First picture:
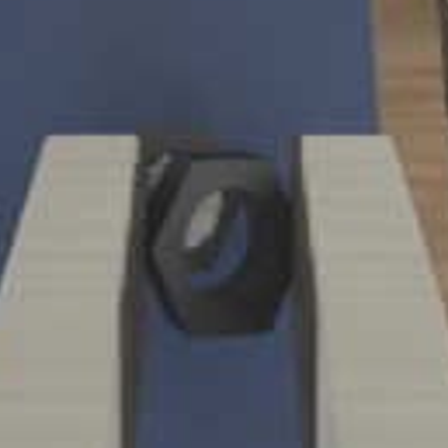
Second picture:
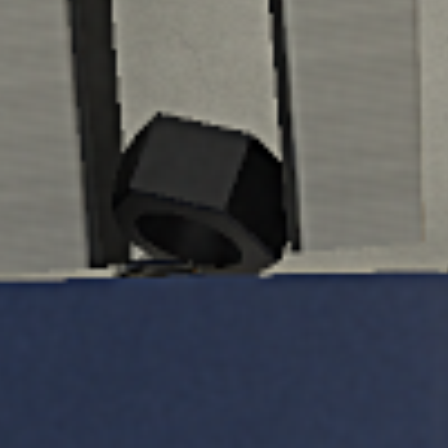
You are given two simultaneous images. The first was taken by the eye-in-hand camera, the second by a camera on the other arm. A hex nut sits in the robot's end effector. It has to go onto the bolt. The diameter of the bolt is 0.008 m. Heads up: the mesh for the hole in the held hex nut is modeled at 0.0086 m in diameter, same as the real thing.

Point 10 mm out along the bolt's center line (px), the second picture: [169, 174]
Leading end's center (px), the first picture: [205, 231]
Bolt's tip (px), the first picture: [181, 200]
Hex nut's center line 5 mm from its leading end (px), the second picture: [209, 184]
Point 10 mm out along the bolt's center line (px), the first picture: [185, 202]

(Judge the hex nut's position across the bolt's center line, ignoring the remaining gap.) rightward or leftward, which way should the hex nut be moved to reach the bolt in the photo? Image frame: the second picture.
leftward

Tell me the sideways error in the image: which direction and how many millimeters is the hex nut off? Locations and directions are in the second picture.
Right, 1.8 mm
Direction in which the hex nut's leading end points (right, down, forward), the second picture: [-0.30, 0.89, -0.35]

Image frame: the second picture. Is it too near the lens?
Yes
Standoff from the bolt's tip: 2.2 mm
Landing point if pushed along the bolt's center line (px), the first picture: [204, 230]
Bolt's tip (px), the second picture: [162, 281]

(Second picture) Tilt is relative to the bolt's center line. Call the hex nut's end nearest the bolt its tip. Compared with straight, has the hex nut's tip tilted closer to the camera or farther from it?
Farther from the camera.

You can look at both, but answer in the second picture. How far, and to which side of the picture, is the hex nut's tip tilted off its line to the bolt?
15° to the left

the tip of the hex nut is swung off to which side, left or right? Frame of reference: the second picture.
left
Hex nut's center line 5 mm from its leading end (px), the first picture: [224, 241]
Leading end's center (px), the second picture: [188, 240]
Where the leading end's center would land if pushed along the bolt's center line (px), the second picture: [187, 264]

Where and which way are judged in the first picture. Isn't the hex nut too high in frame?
No

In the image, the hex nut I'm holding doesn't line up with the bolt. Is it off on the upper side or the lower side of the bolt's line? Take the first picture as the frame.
lower

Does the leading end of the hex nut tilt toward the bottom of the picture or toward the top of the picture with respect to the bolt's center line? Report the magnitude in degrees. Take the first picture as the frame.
Up, 7 deg

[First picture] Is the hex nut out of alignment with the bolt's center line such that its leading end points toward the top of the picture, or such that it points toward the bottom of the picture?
Up

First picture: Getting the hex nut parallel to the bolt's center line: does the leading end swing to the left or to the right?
Right

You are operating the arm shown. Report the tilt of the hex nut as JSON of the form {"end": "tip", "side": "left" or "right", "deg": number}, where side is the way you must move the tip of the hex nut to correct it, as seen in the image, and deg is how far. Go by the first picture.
{"end": "tip", "side": "right", "deg": 17}
